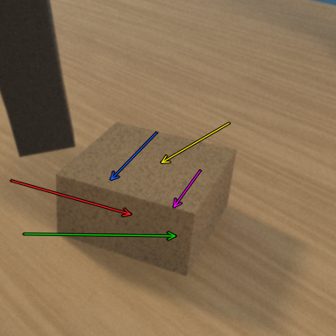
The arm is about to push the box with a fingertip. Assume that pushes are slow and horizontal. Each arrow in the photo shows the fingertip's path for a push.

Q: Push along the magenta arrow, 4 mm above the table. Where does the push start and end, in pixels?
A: From [200, 170] to [174, 206]

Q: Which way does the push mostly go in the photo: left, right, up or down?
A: down

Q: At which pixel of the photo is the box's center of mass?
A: [147, 191]

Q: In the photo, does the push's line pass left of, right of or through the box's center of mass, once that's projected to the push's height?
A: Right of it

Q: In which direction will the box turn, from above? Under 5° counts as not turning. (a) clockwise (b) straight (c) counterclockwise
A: a
